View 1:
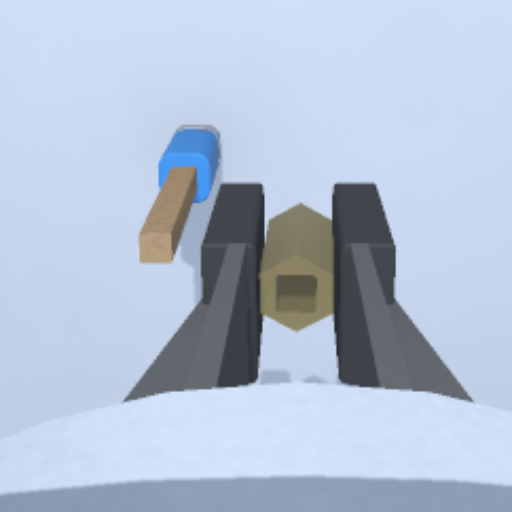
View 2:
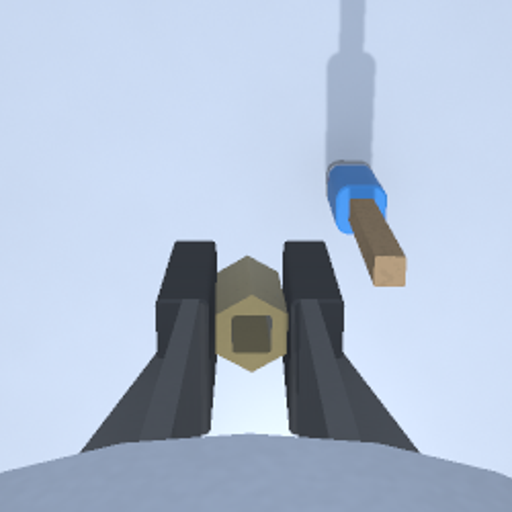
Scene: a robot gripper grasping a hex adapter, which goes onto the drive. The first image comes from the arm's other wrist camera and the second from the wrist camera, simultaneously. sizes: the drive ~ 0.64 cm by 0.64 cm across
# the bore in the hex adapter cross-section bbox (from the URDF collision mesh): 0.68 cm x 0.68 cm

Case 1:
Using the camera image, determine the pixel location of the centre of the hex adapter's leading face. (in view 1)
(300, 236)

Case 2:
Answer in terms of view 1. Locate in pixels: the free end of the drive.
(155, 248)

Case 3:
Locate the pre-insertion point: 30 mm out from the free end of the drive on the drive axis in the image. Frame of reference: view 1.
(129, 311)

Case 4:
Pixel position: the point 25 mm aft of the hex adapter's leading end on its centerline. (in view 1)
(296, 291)

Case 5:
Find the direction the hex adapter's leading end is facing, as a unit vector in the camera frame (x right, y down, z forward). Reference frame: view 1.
[0.03, -0.37, 0.93]

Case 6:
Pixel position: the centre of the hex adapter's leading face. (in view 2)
(247, 288)

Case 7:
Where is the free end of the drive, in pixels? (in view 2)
(390, 271)

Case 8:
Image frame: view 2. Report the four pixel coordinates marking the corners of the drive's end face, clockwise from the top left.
(374, 256), (407, 256), (404, 286), (373, 286)

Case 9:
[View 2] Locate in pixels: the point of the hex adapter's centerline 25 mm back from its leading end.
(251, 332)

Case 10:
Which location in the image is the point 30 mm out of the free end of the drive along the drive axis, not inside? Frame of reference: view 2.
(416, 327)

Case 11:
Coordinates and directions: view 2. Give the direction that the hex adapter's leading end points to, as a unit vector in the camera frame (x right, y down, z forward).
[-0.03, -0.31, 0.95]

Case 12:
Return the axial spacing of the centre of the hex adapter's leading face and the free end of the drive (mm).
2.0 mm

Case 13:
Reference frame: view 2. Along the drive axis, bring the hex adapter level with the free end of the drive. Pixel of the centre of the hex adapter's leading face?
(247, 285)

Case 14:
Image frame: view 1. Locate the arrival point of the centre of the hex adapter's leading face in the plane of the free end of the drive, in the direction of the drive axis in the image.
(300, 233)

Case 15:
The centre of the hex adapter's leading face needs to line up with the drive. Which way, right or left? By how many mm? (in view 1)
Left, 27.2 mm

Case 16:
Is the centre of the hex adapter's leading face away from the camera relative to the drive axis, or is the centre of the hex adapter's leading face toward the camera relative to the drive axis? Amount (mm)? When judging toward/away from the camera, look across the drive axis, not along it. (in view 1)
Toward, 8.7 mm

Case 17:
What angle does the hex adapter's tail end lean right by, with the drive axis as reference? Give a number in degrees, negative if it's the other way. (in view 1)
-2.1

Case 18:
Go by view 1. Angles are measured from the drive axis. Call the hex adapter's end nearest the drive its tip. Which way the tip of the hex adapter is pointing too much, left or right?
It points too much to the right.

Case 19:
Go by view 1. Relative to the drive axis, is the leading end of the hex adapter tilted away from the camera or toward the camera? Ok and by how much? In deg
Toward, 2.4°

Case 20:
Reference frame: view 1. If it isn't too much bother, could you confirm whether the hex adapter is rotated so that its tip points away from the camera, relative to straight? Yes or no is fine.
No

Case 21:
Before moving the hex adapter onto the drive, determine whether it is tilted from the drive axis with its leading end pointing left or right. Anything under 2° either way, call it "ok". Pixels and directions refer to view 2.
Left

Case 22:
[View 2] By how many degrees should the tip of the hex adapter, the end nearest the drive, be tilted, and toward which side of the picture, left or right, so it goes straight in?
2.9° to the right

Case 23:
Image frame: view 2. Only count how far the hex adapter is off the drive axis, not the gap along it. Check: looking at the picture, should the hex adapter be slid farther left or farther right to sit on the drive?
Farther right

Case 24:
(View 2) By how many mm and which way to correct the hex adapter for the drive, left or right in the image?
28.3 mm right
